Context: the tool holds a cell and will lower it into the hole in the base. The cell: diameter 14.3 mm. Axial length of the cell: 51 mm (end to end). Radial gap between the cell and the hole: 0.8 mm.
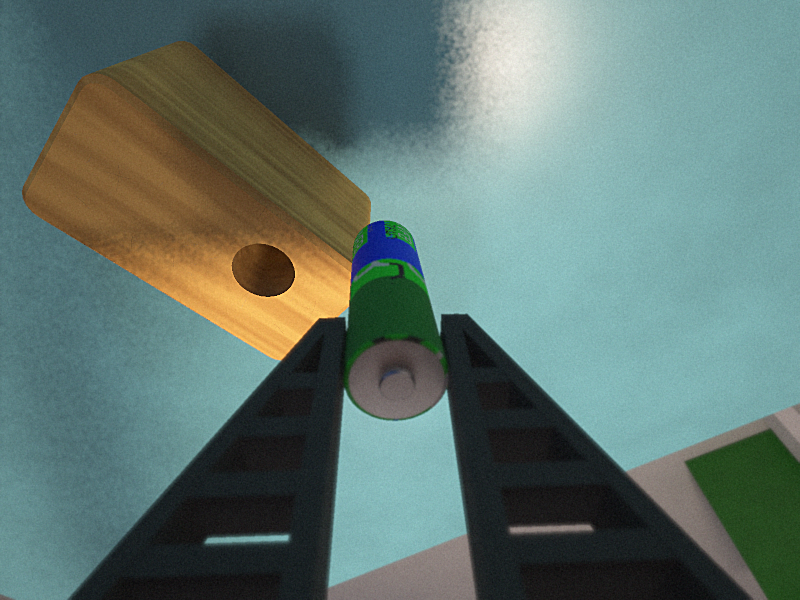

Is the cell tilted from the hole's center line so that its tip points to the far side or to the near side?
Far side

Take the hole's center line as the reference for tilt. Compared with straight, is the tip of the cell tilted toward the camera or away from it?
The tip is tilted 9° away from the camera.

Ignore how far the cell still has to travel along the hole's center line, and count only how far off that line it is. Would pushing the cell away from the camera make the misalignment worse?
No

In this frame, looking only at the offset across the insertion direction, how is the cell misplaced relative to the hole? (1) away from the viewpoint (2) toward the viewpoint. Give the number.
2

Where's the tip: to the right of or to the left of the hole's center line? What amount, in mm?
27.0 mm right

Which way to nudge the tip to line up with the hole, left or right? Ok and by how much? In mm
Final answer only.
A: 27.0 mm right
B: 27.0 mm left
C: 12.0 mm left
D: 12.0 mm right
B

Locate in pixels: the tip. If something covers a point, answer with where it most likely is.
(384, 250)

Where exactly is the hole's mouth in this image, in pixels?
(263, 271)

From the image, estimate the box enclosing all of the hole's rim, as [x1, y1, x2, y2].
[231, 243, 295, 296]

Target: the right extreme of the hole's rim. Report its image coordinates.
(294, 277)

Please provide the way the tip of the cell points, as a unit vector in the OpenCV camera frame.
[-0.06, -0.46, 0.89]

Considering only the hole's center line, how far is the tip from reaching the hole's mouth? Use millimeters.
9.6 mm

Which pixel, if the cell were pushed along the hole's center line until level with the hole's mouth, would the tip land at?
(384, 231)

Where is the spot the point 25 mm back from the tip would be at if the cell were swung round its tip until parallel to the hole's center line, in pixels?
(384, 315)

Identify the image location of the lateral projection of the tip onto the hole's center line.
(255, 292)
